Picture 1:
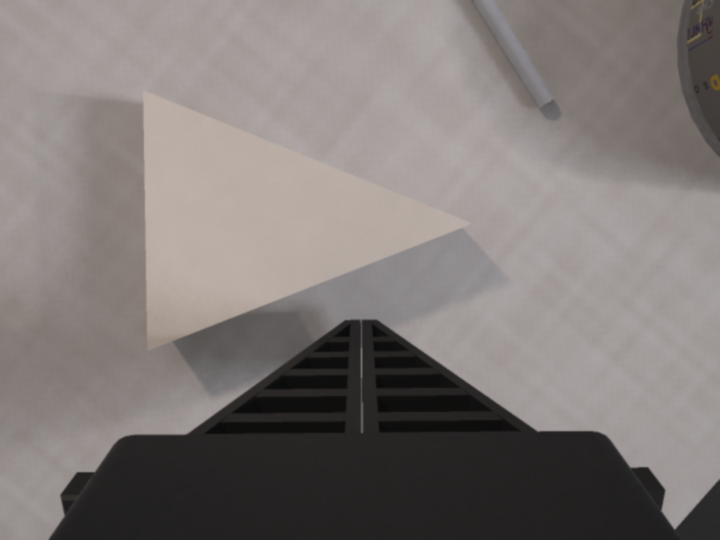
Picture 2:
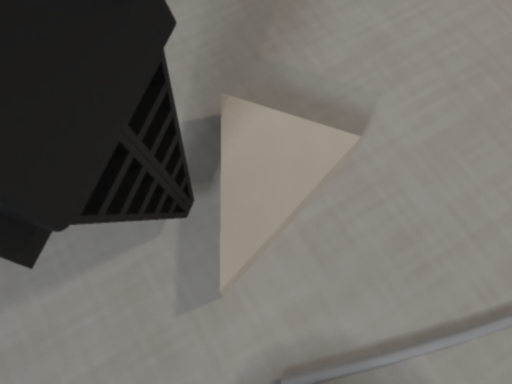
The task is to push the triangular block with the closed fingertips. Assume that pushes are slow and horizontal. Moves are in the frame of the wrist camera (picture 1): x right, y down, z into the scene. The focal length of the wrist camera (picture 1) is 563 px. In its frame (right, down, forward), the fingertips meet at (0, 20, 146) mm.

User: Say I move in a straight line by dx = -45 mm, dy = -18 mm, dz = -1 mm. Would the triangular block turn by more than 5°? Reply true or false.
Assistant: true
